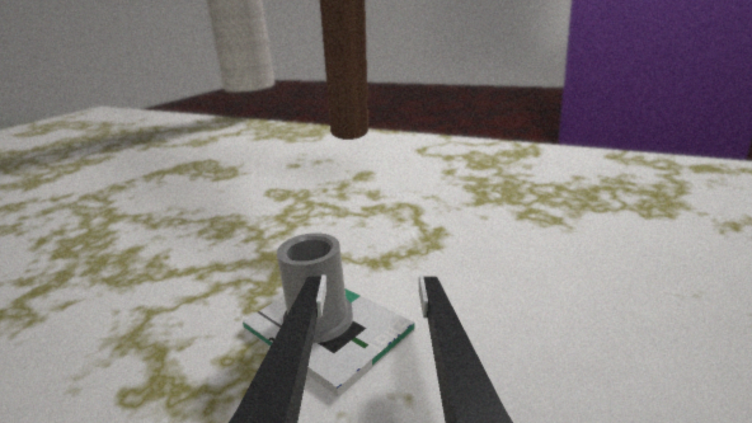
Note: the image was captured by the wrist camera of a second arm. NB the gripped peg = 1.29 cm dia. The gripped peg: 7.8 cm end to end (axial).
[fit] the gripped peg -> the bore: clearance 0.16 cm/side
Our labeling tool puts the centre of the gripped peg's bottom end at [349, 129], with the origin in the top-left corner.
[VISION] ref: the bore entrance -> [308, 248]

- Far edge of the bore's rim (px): [308, 237]
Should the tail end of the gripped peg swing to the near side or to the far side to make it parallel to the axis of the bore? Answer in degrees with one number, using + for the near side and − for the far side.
-15
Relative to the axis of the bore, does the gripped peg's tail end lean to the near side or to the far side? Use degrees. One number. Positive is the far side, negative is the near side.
-15
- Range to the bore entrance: 17.0 cm
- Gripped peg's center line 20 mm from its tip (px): [346, 73]
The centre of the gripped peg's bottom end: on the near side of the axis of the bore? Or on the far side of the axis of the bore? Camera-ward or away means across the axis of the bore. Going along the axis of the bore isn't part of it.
Far side
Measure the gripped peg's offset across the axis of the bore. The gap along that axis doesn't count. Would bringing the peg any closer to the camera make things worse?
No
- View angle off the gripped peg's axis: 60 deg
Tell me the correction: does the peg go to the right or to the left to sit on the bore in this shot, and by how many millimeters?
To the left, 19 millimeters
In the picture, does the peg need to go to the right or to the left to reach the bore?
It needs to go to the left.
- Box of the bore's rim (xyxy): [286, 237, 330, 259]
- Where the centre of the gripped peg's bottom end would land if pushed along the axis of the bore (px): [359, 238]
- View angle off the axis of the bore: 61 deg
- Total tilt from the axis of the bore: 15 deg
